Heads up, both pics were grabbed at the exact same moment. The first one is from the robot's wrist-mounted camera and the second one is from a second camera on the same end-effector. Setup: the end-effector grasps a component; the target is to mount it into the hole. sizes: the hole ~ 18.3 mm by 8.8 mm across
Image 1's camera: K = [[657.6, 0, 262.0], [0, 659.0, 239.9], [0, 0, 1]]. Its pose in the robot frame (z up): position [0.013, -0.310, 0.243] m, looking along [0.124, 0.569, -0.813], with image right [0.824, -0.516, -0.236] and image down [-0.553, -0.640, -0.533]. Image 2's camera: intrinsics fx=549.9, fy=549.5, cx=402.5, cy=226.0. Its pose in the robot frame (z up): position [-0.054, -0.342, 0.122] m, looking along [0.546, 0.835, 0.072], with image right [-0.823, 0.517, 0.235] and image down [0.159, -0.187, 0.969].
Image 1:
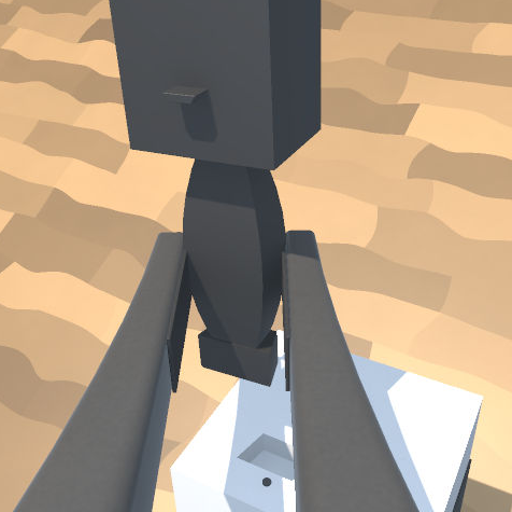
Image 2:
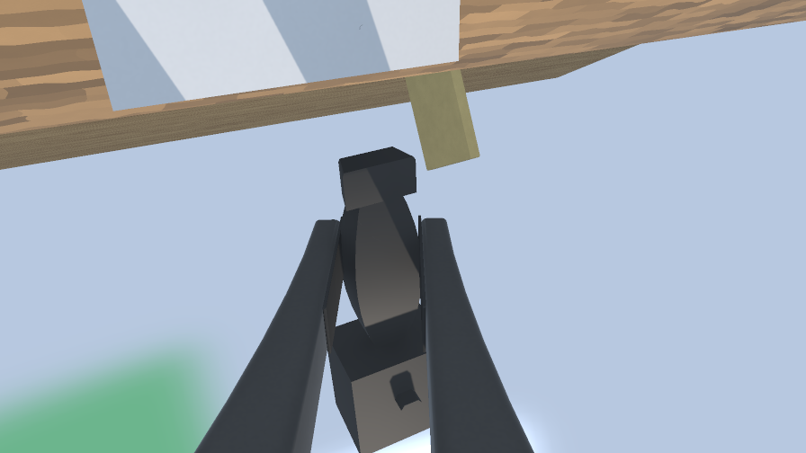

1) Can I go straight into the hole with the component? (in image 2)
Not yet. Swing the component's back end 3 deg towards the camera, pivoting on its tip. Turn it 3 deg clockwise, as seen from its back end. Shift the component 8.6 mm left and 5.6 mm towards the camera. Then guide it straight in.
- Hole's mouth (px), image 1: [281, 458]
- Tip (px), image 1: [243, 366]
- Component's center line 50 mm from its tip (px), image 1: [228, 146]
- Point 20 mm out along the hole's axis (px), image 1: [281, 393]
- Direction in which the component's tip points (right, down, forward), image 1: [0.04, 0.88, 0.48]
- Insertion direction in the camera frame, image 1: [0.02, 0.84, 0.54]
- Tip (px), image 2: [372, 158]
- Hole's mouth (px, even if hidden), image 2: [322, 61]
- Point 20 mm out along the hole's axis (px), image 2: [331, 163]
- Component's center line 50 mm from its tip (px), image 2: [386, 333]
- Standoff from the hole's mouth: 21.6 mm
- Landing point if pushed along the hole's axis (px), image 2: [367, 53]
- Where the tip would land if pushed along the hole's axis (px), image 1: [247, 436]
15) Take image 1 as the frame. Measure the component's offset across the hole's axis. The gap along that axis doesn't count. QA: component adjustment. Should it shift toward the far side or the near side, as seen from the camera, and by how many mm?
Near side, 6.7 mm
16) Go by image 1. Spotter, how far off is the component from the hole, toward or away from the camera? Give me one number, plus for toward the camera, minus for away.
-6.7 mm
